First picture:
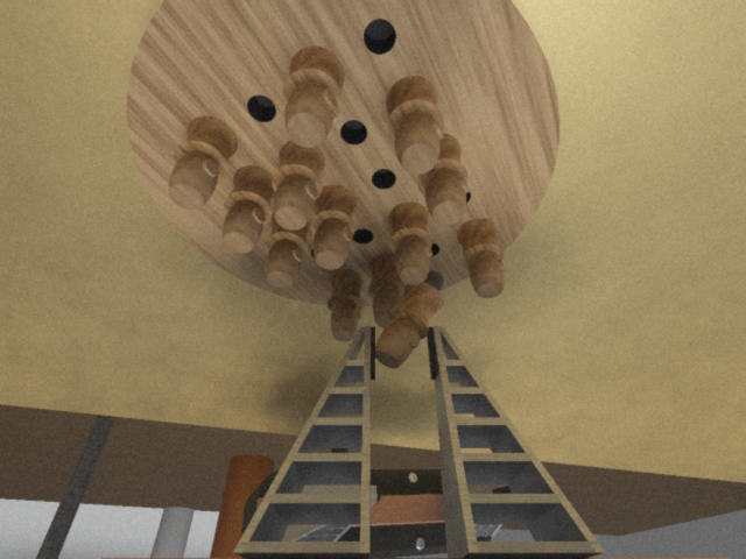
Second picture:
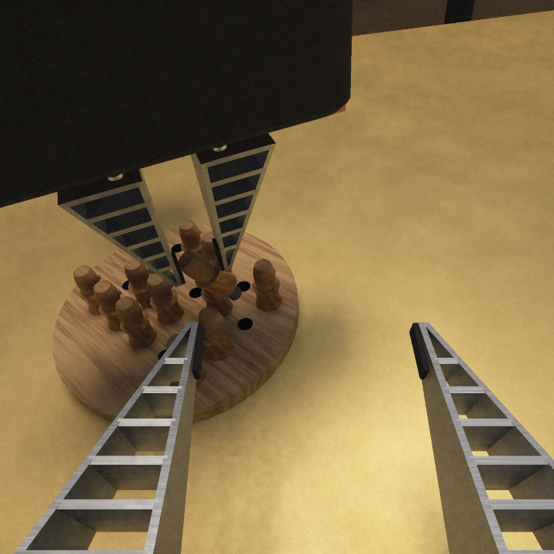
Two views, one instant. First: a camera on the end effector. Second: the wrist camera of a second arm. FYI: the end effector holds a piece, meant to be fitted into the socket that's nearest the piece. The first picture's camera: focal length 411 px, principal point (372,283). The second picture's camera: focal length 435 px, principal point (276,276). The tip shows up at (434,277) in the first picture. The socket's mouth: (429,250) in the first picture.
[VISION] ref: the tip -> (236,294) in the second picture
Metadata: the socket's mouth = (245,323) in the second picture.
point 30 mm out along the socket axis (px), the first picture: (437,313)
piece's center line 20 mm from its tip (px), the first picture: (410,319)
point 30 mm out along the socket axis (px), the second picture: (235,284)
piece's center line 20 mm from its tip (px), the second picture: (210,276)
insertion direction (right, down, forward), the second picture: [0.10, 0.69, 0.72]
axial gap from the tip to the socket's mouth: 0.0183 m
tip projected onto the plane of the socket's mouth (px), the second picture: (241,317)
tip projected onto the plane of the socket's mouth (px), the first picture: (430,241)
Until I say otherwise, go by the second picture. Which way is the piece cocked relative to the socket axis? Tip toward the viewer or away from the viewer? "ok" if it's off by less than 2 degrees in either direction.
away
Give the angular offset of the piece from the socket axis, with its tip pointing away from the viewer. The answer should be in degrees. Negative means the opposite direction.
4.6
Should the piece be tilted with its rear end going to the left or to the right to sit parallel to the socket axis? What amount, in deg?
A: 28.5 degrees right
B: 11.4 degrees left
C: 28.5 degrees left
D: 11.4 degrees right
A
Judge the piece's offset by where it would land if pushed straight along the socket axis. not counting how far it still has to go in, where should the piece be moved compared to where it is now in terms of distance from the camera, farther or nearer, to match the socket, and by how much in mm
nearer, 4.9 mm
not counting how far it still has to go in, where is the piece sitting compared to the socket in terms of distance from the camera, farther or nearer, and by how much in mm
farther, 4.9 mm
